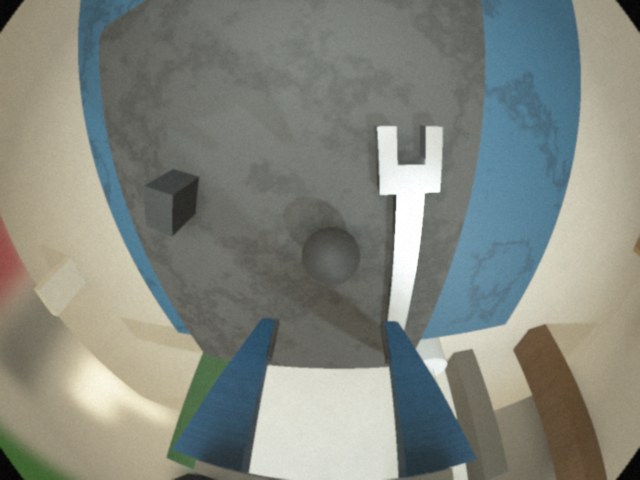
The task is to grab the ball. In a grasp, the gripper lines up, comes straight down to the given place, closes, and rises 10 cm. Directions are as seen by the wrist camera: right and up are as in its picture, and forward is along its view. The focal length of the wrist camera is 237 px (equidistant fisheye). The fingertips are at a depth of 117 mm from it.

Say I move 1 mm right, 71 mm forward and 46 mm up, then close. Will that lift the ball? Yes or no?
No
